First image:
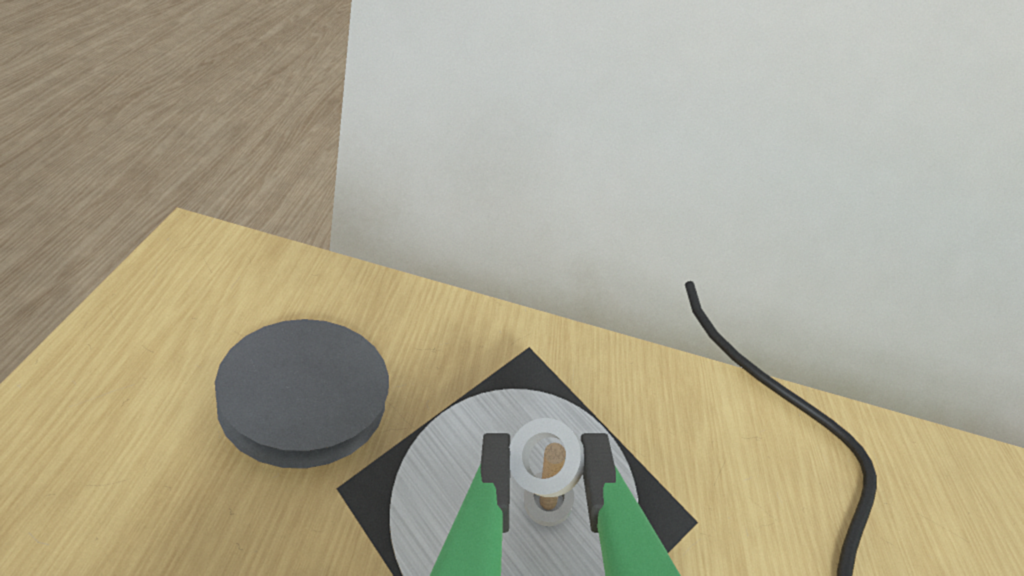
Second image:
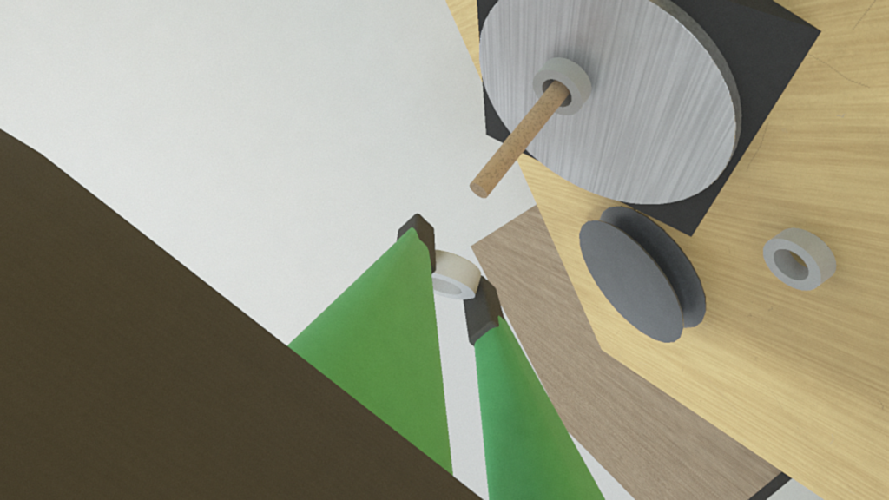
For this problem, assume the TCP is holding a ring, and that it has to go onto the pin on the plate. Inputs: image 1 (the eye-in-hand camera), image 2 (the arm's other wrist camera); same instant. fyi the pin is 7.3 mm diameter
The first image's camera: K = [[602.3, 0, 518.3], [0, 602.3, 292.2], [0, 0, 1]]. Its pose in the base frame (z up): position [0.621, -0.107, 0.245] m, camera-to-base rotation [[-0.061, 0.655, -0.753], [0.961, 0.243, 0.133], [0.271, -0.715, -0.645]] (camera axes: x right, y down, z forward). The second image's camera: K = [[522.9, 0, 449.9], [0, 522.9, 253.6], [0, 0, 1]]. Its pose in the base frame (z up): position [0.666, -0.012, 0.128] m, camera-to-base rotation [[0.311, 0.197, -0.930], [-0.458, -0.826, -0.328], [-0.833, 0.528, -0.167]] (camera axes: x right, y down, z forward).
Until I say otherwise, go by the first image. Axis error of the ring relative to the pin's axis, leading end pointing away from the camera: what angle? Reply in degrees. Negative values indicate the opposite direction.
+12
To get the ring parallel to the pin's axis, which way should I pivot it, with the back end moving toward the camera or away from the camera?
Away
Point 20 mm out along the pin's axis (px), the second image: (442, 235)
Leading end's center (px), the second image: (448, 264)
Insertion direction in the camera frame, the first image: [0.00, 0.57, 0.82]
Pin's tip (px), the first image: (555, 453)
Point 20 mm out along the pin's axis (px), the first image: (558, 430)
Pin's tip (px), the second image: (478, 190)
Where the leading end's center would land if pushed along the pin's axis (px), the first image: (546, 490)
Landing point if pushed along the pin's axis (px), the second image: (504, 192)
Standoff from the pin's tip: 30 mm
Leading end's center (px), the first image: (550, 459)
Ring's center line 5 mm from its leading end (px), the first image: (545, 456)
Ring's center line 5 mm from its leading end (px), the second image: (443, 279)
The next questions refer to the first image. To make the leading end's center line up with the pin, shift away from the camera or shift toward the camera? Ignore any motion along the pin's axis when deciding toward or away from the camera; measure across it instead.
Away
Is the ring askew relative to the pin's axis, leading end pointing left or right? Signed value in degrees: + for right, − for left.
+15
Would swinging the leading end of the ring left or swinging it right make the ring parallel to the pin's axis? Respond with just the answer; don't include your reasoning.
Left
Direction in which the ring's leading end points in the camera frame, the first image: [0.29, 0.40, 0.87]
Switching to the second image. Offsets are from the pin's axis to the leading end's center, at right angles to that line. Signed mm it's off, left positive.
-7 mm
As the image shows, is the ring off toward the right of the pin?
Yes
